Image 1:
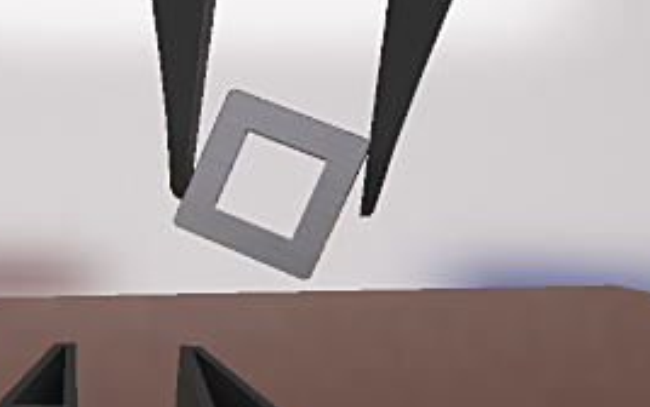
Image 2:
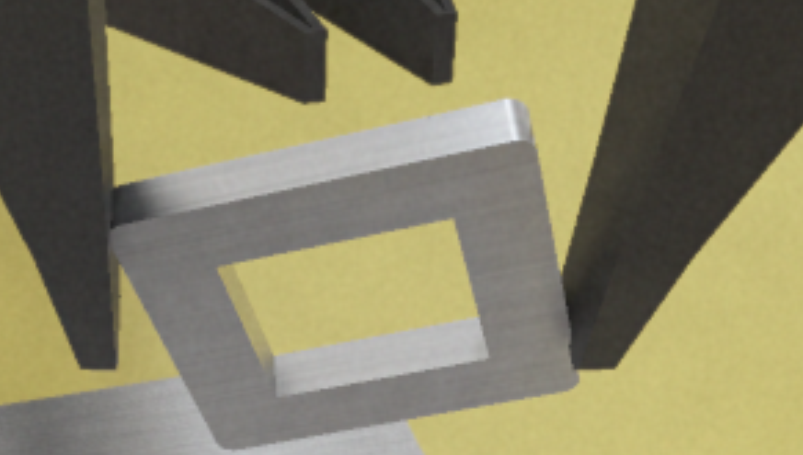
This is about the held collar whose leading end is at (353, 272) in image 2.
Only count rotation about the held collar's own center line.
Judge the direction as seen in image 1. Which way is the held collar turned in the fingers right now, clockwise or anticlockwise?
clockwise

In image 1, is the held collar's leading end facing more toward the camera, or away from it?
toward

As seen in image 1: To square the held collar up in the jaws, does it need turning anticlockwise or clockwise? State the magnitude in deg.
anticlockwise, 17°
